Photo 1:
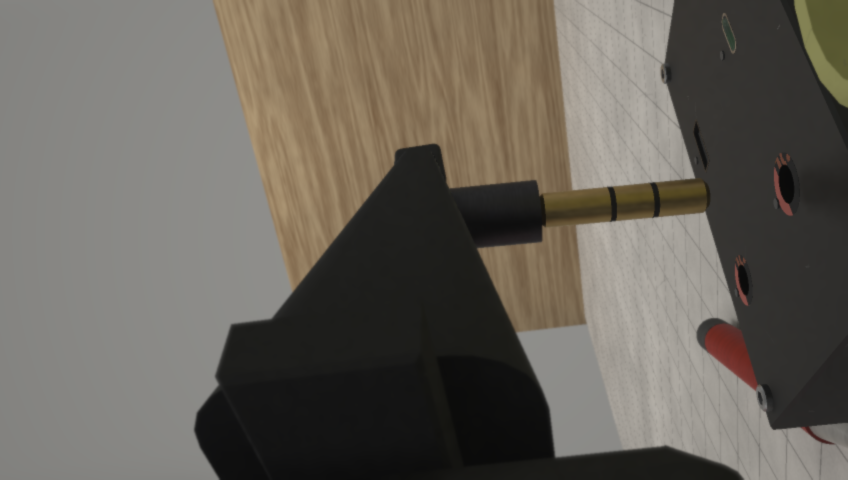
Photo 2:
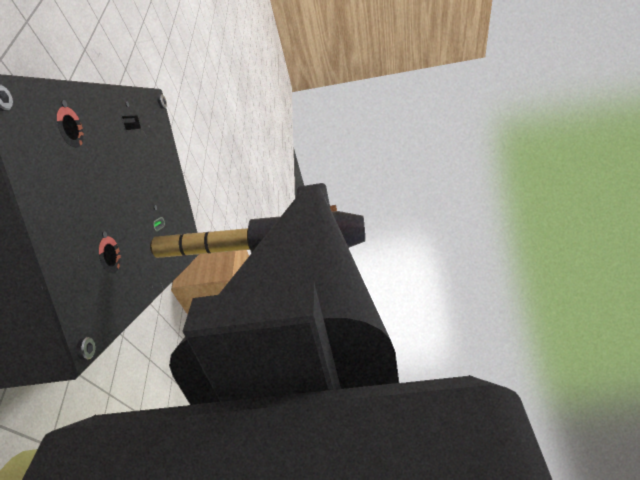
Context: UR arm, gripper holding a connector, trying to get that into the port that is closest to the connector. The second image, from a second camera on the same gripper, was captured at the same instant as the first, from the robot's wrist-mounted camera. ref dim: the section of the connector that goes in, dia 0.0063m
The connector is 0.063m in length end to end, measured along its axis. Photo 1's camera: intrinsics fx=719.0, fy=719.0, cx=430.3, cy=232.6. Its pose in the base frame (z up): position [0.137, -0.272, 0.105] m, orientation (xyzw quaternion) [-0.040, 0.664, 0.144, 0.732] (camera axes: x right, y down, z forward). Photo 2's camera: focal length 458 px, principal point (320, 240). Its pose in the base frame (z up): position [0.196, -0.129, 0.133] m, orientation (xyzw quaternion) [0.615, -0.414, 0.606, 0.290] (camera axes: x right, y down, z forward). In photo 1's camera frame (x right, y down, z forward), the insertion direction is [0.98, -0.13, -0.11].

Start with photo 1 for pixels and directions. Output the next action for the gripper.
Tilt the connector's back end 2° toward the bottom of the picture and 3° further from the camera, pivoting on its tip. Then push it straight in.
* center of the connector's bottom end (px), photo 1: (706, 194)
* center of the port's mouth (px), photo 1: (786, 184)
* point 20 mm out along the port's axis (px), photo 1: (670, 199)
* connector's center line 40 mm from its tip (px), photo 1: (483, 216)
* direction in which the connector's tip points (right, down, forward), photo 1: [0.99, -0.09, -0.07]
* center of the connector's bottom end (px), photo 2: (153, 247)
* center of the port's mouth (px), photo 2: (110, 255)
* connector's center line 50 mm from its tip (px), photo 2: (320, 232)
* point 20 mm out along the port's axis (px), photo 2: (173, 245)
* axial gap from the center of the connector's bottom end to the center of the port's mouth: 13.7 mm
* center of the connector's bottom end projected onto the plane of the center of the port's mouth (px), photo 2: (110, 254)
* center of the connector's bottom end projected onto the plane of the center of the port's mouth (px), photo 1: (785, 184)
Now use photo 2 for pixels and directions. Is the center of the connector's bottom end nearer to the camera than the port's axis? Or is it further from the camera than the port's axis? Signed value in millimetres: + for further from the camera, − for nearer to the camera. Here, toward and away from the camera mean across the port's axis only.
0.1
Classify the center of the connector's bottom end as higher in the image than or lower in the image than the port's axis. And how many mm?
higher, 0.3 mm
